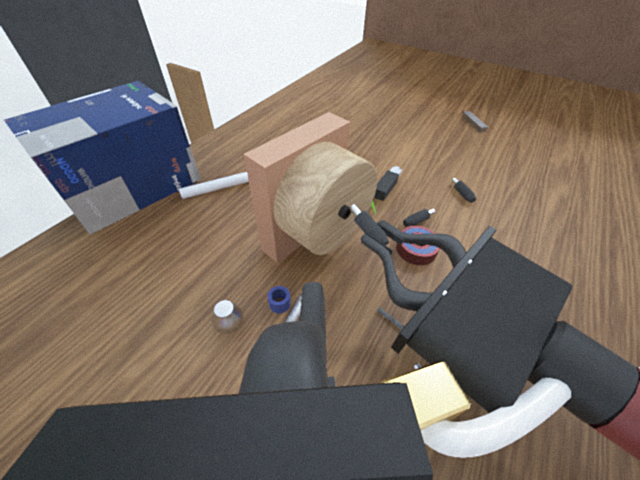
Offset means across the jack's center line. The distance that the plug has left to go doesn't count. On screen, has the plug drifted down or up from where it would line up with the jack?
Up
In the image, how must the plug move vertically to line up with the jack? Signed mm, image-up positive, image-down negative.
-6.9 mm
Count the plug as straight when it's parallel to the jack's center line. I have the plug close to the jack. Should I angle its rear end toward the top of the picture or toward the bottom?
Top
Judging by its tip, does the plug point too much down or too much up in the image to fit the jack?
up
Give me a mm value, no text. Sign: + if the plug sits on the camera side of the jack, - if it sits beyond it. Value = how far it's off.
7.9
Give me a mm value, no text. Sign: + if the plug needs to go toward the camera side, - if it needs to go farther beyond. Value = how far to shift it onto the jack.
-7.9
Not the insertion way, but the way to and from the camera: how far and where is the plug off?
7.9 mm too close to the camera
